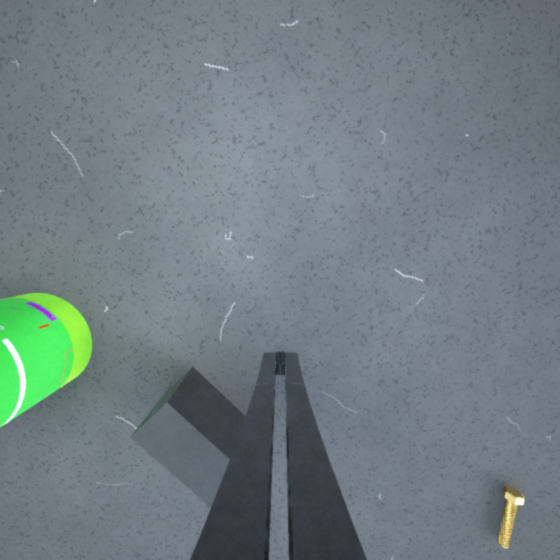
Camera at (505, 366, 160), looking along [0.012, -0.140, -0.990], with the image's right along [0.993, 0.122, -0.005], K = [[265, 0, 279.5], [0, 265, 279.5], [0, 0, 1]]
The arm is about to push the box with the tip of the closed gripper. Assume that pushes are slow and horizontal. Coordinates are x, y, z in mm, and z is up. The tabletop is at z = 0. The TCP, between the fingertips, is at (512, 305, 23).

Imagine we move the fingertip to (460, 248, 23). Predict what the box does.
It slides, and turns counterclockwise by about 50° (seen from above).

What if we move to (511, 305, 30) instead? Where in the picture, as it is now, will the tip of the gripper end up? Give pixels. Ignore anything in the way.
(278, 362)

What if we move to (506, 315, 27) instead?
(271, 339)

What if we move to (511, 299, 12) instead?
(277, 357)

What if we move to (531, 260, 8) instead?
(301, 417)

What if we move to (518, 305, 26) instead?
(291, 360)

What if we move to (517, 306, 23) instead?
(290, 356)
